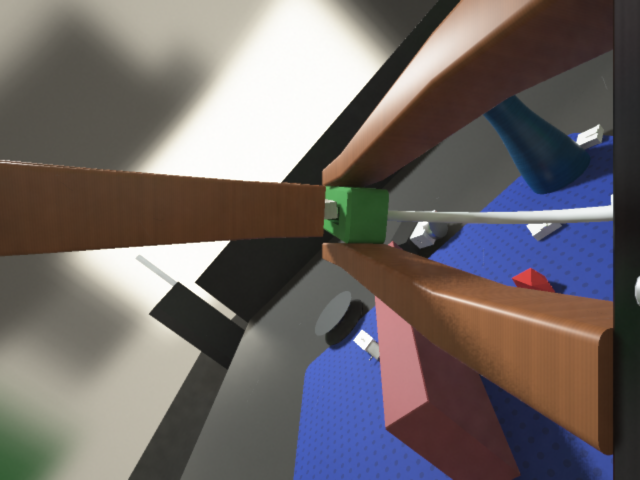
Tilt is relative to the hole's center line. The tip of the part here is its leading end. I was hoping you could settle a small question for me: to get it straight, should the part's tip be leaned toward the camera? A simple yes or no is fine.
Yes
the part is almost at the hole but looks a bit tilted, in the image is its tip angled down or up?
its tip is angled up.
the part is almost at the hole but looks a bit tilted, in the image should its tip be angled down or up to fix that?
its tip should be angled down.
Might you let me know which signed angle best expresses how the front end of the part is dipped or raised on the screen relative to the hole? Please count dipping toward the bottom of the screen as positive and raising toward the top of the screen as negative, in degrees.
-8°
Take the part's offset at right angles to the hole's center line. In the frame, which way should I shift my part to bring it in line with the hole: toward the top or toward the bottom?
bottom
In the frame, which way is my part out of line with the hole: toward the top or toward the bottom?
top
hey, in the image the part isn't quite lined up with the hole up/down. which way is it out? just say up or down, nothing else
up
